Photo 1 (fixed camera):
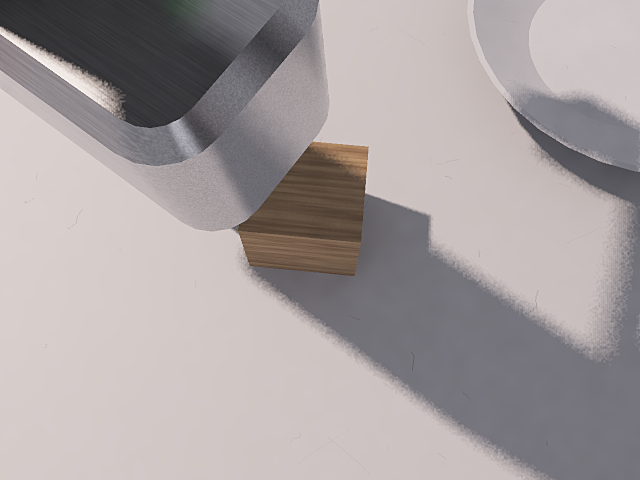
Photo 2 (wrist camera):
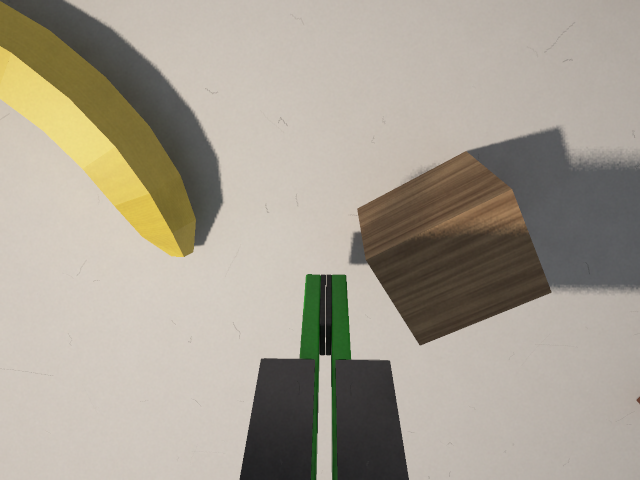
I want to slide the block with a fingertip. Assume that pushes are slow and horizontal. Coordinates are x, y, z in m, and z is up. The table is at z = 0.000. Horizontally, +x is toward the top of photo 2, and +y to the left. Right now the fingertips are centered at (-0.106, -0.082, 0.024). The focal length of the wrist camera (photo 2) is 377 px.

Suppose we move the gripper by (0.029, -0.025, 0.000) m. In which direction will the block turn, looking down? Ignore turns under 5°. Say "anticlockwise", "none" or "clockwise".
clockwise
